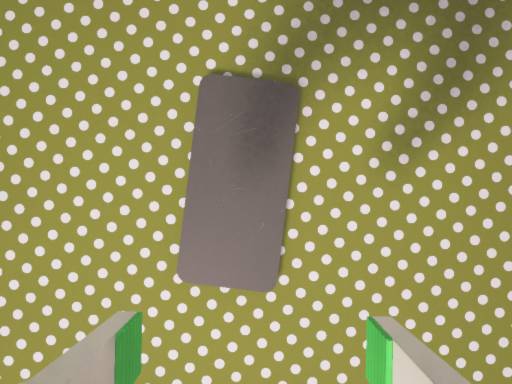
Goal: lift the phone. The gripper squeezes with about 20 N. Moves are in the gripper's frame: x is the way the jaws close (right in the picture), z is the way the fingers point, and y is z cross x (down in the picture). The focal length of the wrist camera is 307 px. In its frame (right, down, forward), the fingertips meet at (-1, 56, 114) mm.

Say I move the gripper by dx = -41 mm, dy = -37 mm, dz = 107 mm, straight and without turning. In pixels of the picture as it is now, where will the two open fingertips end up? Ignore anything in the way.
(141, 217) and (257, 219)

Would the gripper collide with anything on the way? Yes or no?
No

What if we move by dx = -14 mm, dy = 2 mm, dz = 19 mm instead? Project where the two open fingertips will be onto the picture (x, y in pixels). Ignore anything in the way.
(126, 324) and (317, 328)

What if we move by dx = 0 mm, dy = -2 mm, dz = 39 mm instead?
(171, 299) and (337, 302)

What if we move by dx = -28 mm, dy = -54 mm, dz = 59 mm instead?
(133, 194) and (280, 196)

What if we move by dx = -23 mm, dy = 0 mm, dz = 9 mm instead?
(92, 330) and (299, 334)

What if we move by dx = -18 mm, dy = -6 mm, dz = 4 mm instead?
(101, 320) and (316, 324)

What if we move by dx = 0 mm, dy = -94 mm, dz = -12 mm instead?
(135, 77) and (382, 81)
